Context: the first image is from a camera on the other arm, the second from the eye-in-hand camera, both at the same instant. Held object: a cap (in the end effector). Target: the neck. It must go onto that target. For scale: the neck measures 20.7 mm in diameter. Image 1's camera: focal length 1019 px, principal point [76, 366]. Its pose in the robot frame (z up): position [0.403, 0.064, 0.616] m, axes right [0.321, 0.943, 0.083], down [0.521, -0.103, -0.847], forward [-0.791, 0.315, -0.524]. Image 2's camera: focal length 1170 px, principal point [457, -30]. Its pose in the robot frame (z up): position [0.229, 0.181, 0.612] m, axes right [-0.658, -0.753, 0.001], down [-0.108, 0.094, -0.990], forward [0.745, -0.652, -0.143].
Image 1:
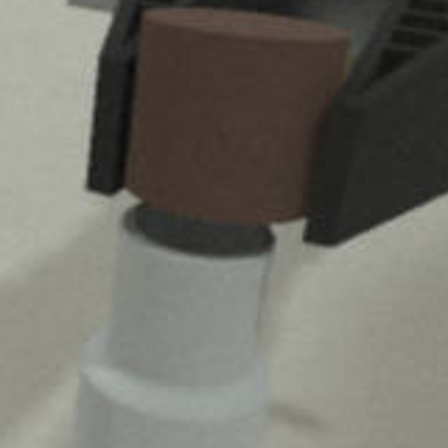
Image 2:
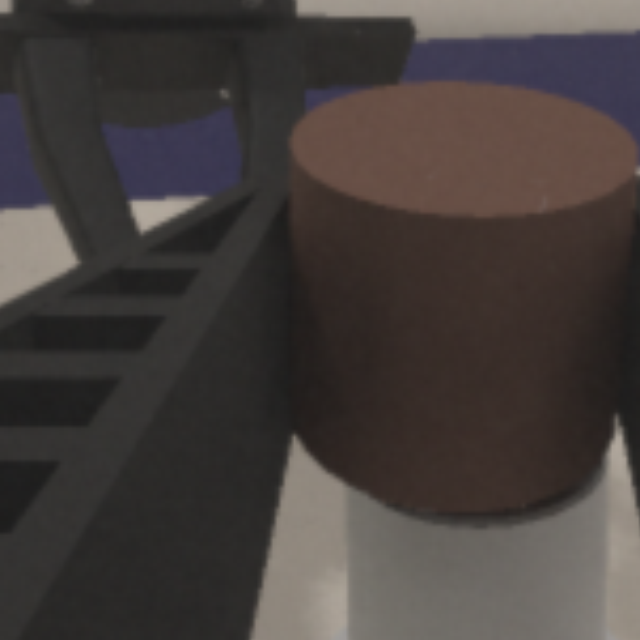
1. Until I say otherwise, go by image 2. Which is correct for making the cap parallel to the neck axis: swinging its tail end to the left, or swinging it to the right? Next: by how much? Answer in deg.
left, 2°
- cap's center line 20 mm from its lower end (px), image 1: [244, 35]
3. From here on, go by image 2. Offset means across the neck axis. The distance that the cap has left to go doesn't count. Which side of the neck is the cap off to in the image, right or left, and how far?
Left, 1.8 mm
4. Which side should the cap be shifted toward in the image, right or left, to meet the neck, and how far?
Right, 1.8 mm
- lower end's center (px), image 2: [453, 402]
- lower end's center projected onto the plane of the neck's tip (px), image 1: [215, 225]
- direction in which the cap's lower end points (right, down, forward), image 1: [-0.08, 0.90, 0.43]
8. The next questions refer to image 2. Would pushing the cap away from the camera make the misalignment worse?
No
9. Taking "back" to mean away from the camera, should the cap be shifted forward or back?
back
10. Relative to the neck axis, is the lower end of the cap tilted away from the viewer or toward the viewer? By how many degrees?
away, 6°
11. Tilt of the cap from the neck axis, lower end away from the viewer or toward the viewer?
away
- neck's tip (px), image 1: [198, 226]
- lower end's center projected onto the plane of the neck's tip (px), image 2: [453, 455]
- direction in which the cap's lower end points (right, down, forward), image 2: [-0.04, 0.97, 0.24]
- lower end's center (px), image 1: [220, 195]
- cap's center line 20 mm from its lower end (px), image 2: [463, 158]
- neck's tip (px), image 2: [476, 442]
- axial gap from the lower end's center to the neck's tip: 4.3 mm
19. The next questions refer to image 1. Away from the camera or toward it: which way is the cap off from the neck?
away
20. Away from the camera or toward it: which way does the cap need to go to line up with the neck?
toward
